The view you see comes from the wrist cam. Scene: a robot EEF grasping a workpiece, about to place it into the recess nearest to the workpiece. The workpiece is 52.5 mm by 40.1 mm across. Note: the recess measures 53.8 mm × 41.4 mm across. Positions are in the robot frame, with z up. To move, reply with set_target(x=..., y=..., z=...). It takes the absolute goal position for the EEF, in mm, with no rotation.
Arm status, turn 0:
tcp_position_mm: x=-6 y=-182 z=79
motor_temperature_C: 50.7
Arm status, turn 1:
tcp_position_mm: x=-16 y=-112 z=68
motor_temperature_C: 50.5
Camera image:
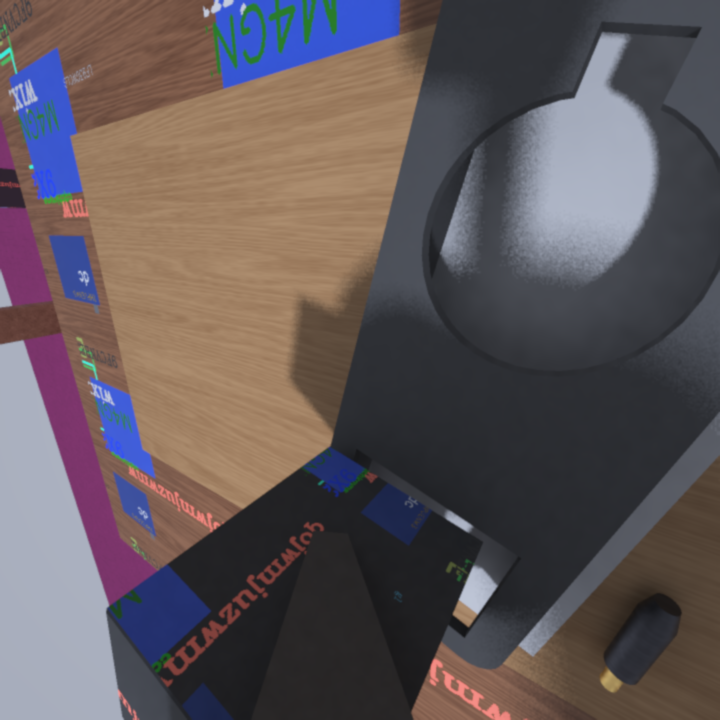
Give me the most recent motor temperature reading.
50.5 C

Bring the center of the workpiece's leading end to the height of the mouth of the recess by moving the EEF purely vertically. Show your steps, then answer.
Now at x=-16 y=-112 z=68
Move by x=0 y=0 z=-3
x: -16 + 0 = -16
y: -112 + 0 = -112
z: 68 - 3 = 65
So: set_target(x=-16, y=-112, z=65)
